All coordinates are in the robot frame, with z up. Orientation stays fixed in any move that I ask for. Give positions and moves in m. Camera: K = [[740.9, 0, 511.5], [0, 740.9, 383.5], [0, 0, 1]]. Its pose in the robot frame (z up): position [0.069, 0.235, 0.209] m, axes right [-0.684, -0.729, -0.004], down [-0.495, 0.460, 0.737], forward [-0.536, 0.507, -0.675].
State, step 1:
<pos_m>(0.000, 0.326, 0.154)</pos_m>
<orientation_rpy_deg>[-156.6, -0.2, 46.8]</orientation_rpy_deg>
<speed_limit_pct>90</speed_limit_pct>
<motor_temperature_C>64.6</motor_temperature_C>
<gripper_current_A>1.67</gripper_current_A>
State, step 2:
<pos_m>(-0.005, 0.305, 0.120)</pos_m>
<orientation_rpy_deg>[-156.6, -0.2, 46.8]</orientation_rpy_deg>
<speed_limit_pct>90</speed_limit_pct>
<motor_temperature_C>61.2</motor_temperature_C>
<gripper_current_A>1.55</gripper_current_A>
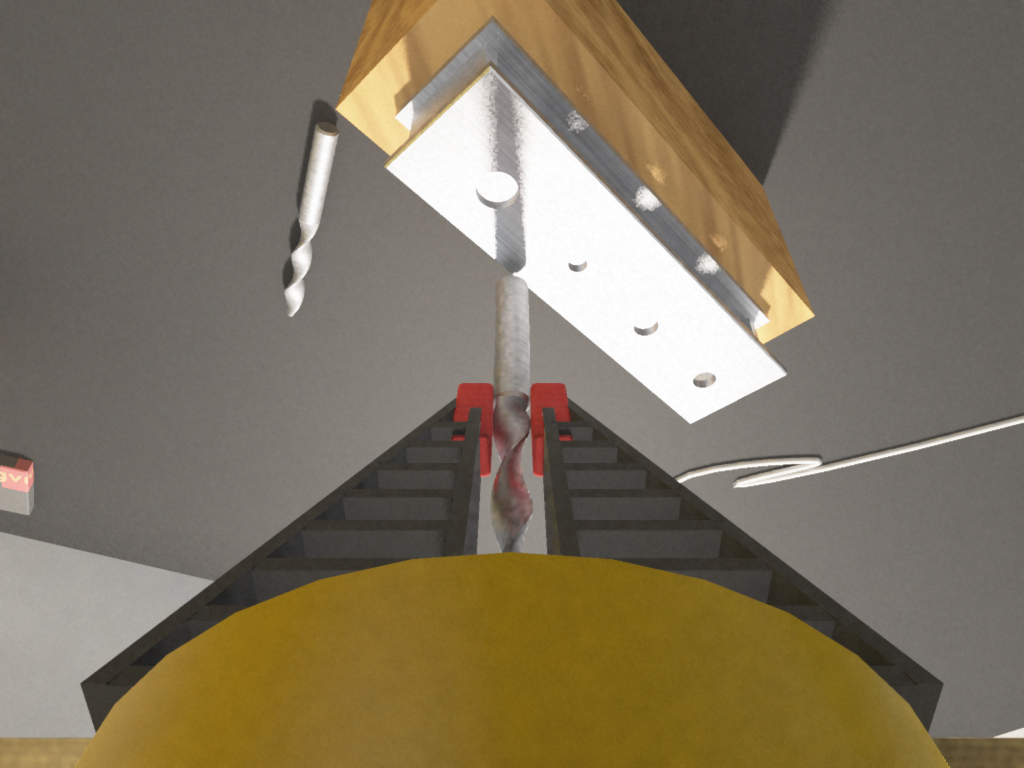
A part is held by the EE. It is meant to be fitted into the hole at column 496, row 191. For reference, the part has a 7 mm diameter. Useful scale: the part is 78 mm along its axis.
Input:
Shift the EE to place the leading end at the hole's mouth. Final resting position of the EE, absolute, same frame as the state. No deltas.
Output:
(0.013, 0.292, 0.117)
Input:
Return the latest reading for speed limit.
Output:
90%
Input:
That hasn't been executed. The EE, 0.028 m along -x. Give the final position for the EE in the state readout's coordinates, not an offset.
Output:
(-0.033, 0.305, 0.120)
